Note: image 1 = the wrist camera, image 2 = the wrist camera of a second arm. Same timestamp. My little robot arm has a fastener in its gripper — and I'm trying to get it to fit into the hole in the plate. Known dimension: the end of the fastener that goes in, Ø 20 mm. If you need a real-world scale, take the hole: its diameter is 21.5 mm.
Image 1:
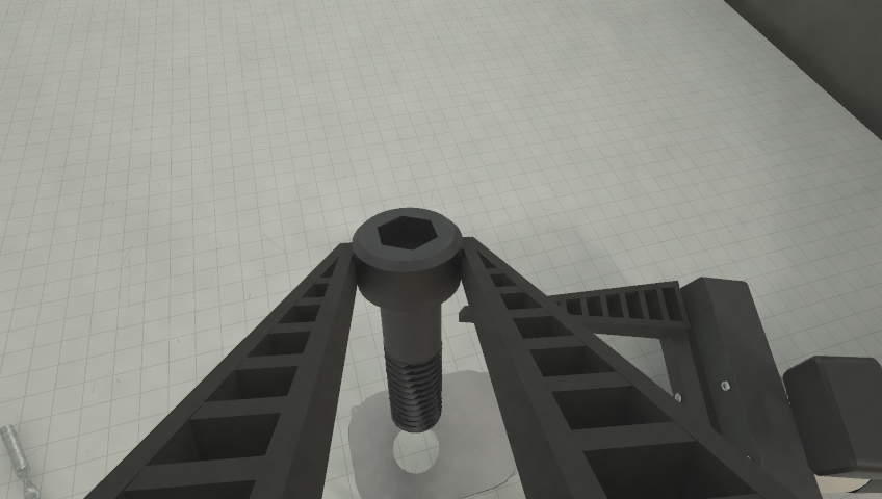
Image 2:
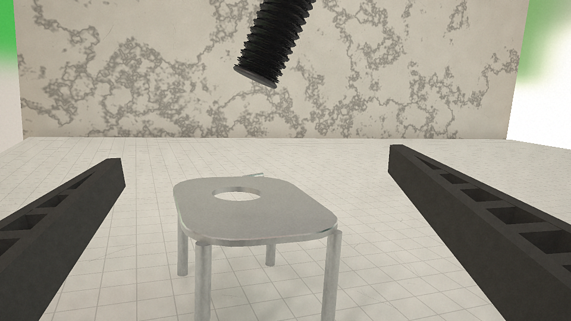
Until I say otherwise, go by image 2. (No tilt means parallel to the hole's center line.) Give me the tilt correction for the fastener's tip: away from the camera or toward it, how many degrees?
Away from the camera, 3°
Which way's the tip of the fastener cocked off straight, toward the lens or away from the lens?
Toward
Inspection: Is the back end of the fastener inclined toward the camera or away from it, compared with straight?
The back end is inclined 3° away from the camera.
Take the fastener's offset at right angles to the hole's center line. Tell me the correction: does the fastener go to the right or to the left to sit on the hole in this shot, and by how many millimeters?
To the left, 5.3 millimeters
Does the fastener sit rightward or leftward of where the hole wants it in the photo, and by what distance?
Rightward, 5.3 mm
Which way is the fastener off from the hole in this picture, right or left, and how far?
Right, 5.3 mm
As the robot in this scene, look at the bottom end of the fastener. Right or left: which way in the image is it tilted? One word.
left
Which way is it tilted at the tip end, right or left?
left
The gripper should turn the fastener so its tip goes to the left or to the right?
So the tip goes to the right.
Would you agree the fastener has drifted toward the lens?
No
